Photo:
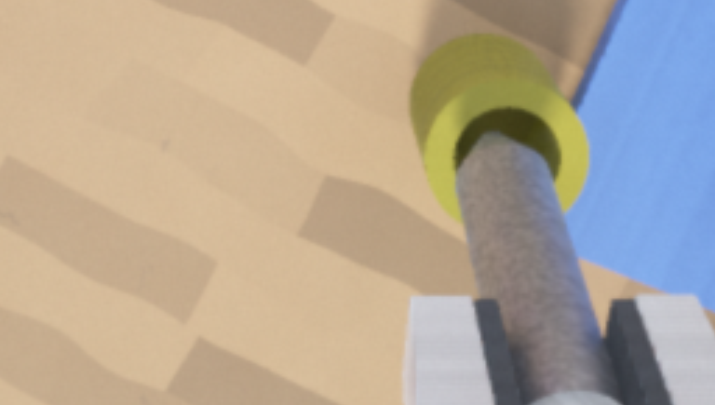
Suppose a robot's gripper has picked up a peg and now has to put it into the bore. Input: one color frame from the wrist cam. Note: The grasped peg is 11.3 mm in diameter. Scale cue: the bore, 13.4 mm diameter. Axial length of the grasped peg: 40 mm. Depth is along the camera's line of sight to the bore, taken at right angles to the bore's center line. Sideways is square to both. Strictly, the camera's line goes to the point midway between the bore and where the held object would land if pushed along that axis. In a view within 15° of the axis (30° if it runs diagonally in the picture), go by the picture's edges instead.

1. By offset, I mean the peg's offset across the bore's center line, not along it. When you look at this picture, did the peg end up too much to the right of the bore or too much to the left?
left
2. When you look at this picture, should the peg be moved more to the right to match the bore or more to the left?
right
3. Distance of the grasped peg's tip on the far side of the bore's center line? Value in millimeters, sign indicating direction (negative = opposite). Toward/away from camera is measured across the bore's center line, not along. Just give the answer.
-3.1
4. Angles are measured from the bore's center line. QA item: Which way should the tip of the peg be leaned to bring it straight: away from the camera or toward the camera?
The tip should be leaned 19° away from the camera.
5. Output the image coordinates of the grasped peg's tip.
x=491, y=141
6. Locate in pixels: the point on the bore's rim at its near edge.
x=485, y=111
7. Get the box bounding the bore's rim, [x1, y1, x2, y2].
[453, 106, 561, 210]
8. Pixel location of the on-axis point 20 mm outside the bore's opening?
x=542, y=233
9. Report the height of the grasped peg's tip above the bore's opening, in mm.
0.7
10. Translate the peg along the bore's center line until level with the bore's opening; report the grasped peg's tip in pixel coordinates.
x=490, y=139
